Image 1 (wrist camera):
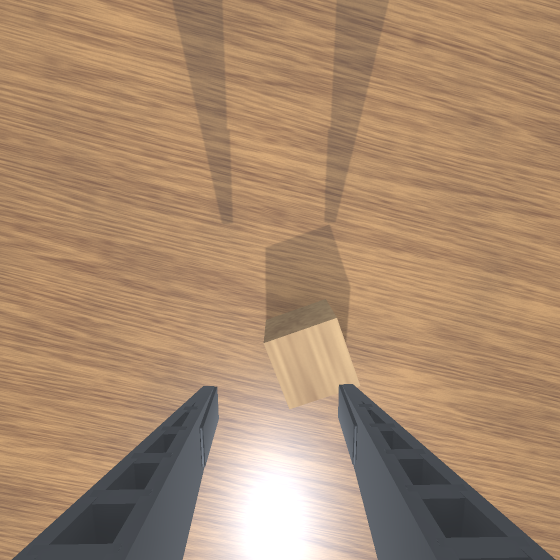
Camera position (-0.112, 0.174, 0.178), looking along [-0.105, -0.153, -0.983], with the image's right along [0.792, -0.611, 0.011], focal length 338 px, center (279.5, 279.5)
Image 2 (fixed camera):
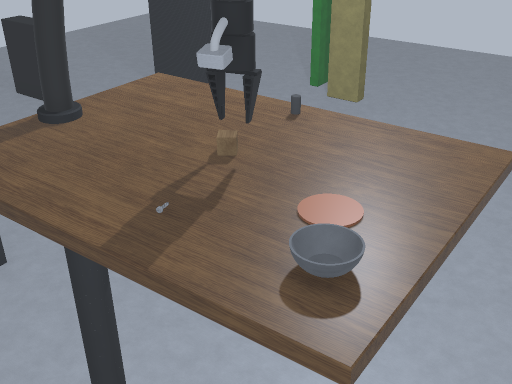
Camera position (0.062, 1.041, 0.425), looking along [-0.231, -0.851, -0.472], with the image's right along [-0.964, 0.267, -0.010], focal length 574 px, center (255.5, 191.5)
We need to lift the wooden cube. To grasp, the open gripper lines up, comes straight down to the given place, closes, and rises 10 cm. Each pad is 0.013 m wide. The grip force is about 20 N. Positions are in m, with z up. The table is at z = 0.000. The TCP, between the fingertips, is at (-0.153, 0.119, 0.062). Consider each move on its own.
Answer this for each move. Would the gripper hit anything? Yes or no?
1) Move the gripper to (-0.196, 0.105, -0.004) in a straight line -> Yes
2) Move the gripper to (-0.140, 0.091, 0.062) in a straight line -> No
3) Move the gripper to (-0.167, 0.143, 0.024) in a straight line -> Yes
